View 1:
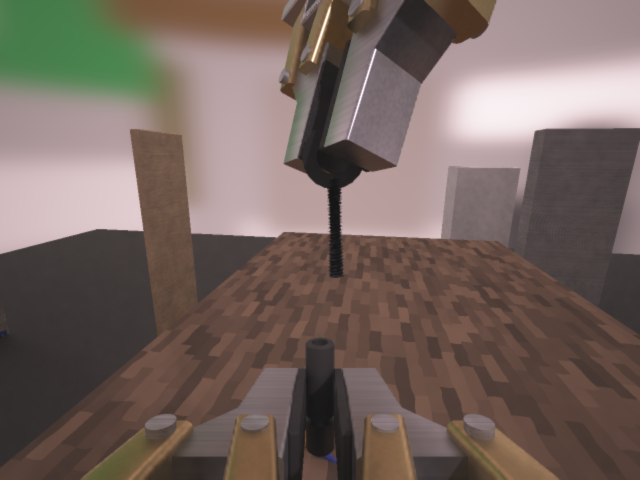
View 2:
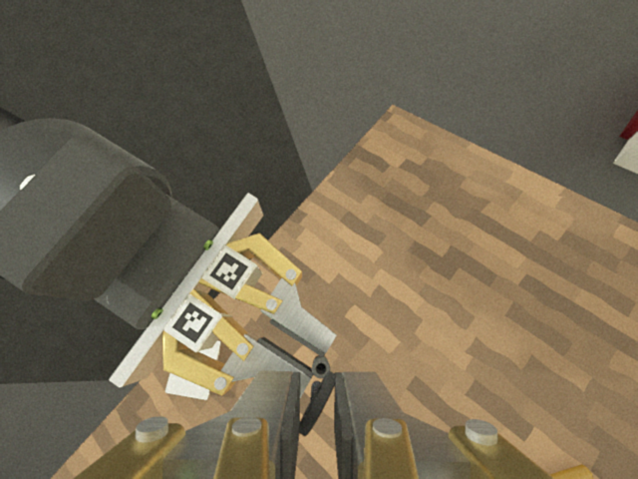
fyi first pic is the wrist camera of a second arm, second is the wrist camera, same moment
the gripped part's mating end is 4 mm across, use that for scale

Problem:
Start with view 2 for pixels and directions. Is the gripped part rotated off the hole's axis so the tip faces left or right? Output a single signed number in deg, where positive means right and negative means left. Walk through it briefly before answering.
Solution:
Tip at (317, 386)
30 mm back along its center line: (317, 402)
If it were straight, that would be at (316, 405)
The difference has a component of 0.9 px right
At about 4.03 px/mm, that's 0.9 / 4.03 = 0.2 mm
Its back end leans asin(0.2 / 30) = 0° that way
Final answer: 0

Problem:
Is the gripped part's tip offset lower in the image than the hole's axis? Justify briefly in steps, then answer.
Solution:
Tip at (317, 386), hole at (321, 368)
Gap along the axis ≈ 16.8 mm
Pushed straight in, it lands at (317, 380)
Its miss has a component of 11.3 px toward the bottom of the picture
Scale that way ≈ 2.76 px/mm
Offset = 11.3 / 2.76 = 4.1 mm
Final answer: Yes

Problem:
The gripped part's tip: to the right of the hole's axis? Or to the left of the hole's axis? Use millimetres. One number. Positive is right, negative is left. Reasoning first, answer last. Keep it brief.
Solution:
Tip at (317, 386), hole at (321, 368)
Gap along the axis ≈ 16.8 mm
Pushed straight in, it lands at (317, 380)
Its miss has a component of 3.9 px left
Scale that way ≈ 2.55 px/mm
Offset = 3.9 / 2.55 = 1.5 mm
Final answer: -1.5
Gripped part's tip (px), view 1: (336, 276)
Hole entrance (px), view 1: (319, 342)
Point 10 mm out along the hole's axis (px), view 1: (319, 303)
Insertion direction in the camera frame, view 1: [0.00, 1.00, 0.05]
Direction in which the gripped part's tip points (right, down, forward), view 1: [0.03, 1.00, 0.06]
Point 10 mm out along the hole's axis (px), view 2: (321, 371)
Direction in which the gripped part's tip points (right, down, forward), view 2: [-0.01, 0.31, 0.95]
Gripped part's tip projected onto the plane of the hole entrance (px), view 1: (336, 341)
